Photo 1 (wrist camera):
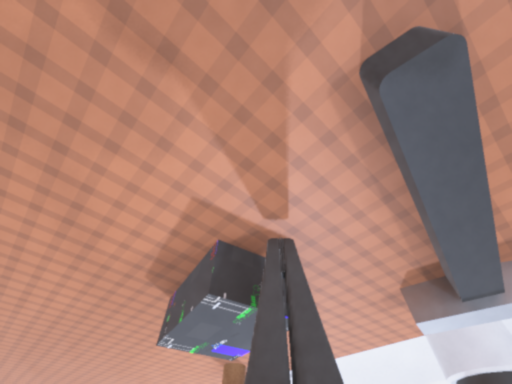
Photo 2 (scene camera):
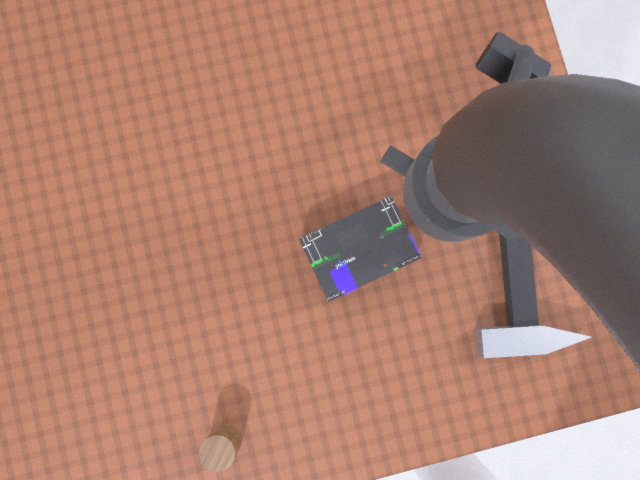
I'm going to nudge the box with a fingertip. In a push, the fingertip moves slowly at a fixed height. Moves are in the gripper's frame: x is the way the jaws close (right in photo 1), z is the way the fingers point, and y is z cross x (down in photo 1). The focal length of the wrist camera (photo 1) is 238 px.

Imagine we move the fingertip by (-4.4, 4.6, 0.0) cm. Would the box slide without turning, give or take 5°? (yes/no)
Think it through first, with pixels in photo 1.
The push goes from (280, 241) to (213, 283).
In photo 1, it goes mostly left.
The center of mass is at (226, 308). Projected to the push's height, it's at (227, 297).
The push's line passes above the center of mass.
Pushing left, above the center of mass, turns it counterclockwise.
Answer: no
